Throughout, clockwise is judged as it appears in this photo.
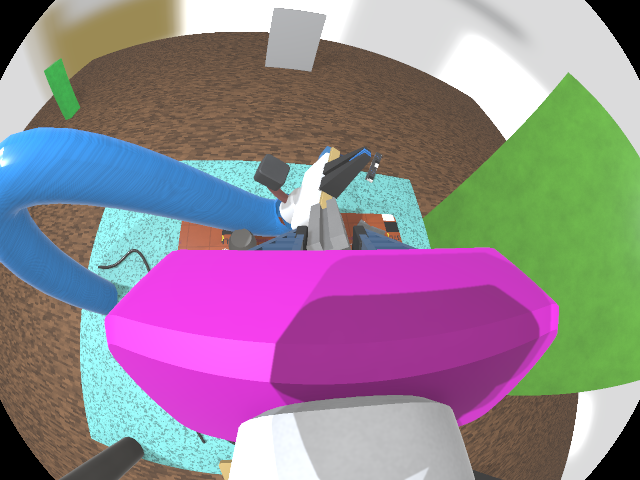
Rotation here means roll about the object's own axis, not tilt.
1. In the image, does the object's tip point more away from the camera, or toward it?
Away
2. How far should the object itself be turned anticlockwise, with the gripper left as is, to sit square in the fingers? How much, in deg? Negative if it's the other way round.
-20
